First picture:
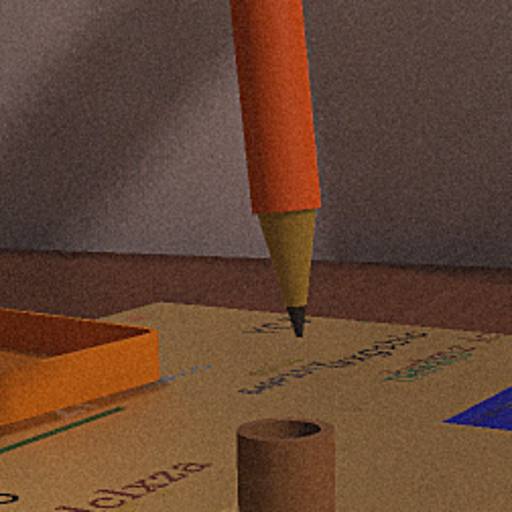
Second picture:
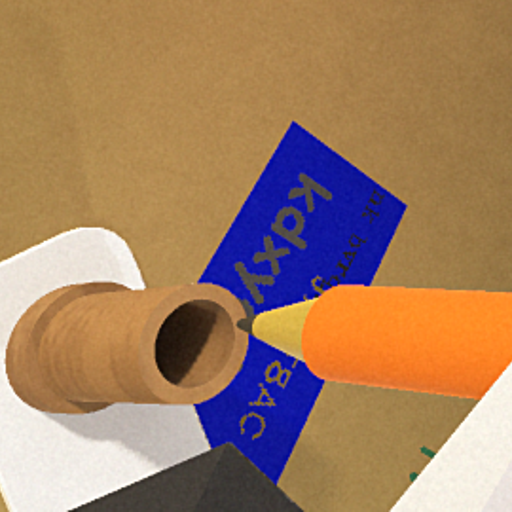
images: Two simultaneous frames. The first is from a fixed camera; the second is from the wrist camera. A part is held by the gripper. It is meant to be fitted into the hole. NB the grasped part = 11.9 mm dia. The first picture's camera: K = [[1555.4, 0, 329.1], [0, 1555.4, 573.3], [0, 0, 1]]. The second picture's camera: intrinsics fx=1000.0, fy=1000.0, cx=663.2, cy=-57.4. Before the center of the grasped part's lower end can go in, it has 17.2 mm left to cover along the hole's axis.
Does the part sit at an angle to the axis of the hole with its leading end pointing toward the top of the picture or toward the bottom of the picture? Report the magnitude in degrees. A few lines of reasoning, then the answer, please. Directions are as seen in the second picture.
Leading end at [239, 323]
30 mm back along its center line: [382, 335]
If it were straight, that would be at [366, 317]
The difference has a component of 19.3 px toward the bottom of the picture
At about 8.35 px/mm, that's 19.3 / 8.35 = 2.3 mm
Its back end leans asin(2.3 / 30) = 4° that way, so its leading end points toward the top of the picture
=> 4° up

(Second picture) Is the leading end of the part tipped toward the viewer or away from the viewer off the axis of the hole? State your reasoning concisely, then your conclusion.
If it were straight, the part would be seen about 30° from end-on
It's seen about 35° from end-on
Its back end leans 35 - 30 = 5° away from the viewer, so its leading end points toward the viewer
=> toward

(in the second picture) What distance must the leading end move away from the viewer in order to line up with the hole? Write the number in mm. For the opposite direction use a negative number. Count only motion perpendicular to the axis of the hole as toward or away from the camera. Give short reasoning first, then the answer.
The second picture: leading end at [239, 323], hole at [195, 342]
The first picture: leading end at [299, 336], hole at [285, 429]
Let g be the gap along the axis, d the offset away from the second picture's camera, and s the offset downward in the second picture
s ≈ -2.4 mm
In the second picture it looks 5.5 mm out along the axis: 0.47 g + 0.88 d + 0.01 s = 5.5
In the first picture it looks 16.0 mm out along the axis: 0.97 g + 0.01 d + 0.25 s = 16.0
Solving: g = 17.1 mm, d = -2.9 mm
=> 2.9
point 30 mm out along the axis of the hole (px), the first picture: [282, 260]
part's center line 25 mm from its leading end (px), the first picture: [284, 189]
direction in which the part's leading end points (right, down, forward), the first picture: [0.10, 0.96, 0.26]
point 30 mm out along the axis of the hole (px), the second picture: [306, 339]
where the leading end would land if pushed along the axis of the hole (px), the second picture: [180, 326]
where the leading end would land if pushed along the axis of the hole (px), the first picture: [300, 432]

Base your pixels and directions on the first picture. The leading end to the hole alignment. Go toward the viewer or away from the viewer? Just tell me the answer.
away

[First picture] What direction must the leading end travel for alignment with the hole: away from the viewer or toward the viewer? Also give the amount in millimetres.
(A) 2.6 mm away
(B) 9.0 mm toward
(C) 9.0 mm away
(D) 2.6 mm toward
A
